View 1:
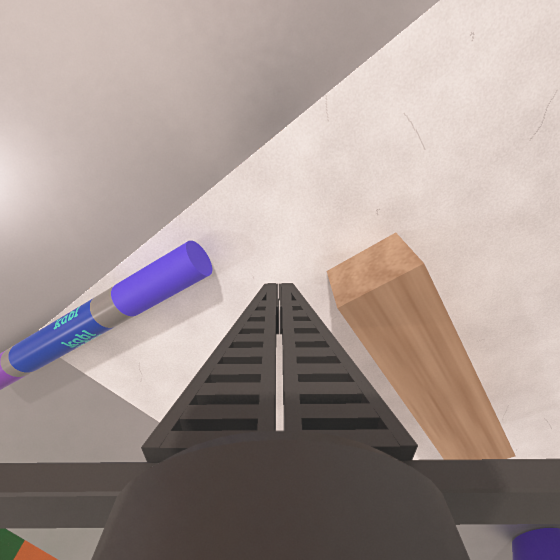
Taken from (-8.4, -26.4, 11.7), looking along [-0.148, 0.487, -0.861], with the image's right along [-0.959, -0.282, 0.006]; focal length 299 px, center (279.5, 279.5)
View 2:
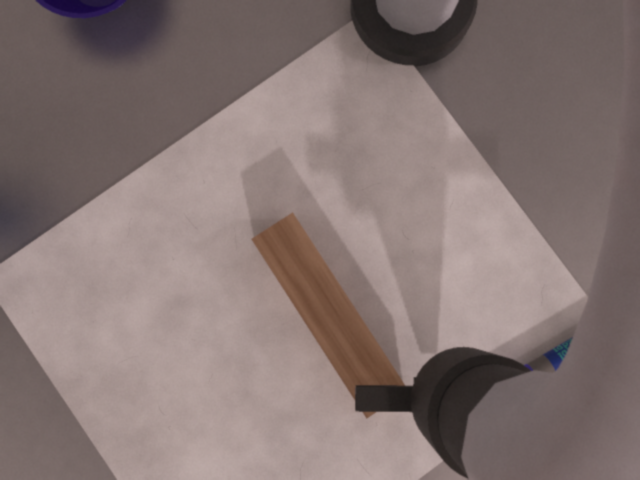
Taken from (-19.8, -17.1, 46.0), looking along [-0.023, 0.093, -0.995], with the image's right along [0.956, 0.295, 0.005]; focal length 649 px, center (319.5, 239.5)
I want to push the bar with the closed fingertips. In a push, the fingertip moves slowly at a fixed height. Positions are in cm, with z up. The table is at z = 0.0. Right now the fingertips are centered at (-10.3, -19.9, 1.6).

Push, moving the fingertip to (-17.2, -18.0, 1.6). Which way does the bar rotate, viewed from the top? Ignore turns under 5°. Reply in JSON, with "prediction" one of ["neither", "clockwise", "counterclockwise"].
{"prediction": "clockwise"}

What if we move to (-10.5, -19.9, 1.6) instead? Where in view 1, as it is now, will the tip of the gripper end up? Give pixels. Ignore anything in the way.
(282, 297)

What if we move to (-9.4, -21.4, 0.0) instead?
(267, 242)
